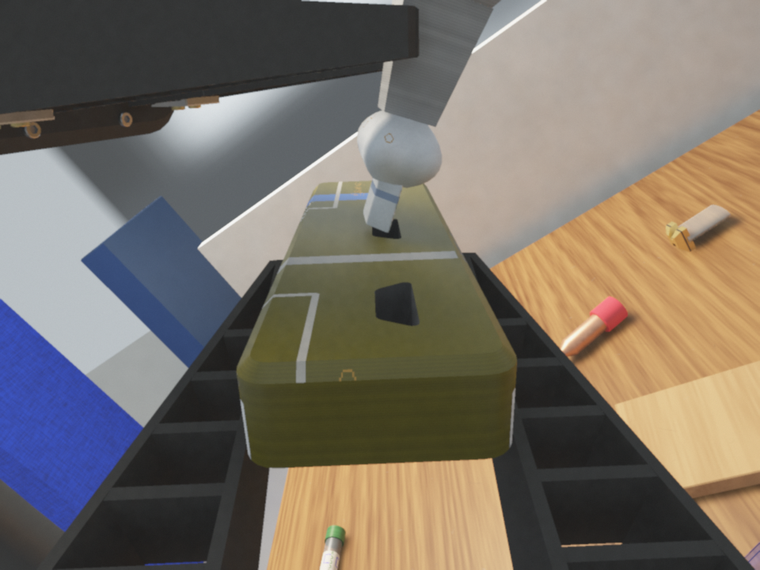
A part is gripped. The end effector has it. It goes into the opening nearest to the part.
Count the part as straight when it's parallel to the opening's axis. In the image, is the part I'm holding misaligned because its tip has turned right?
No
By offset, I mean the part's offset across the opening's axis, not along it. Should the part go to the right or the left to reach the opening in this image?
The right
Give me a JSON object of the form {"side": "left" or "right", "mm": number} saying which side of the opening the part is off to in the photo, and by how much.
{"side": "left", "mm": 2.6}
